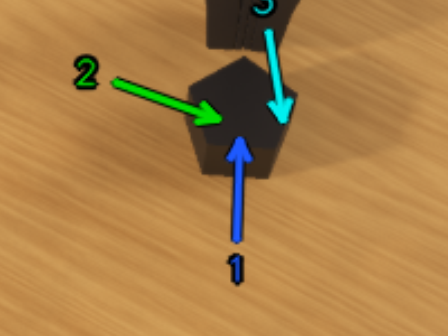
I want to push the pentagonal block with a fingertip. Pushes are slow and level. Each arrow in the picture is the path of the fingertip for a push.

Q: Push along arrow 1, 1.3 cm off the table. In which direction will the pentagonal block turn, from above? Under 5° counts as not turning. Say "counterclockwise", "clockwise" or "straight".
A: straight
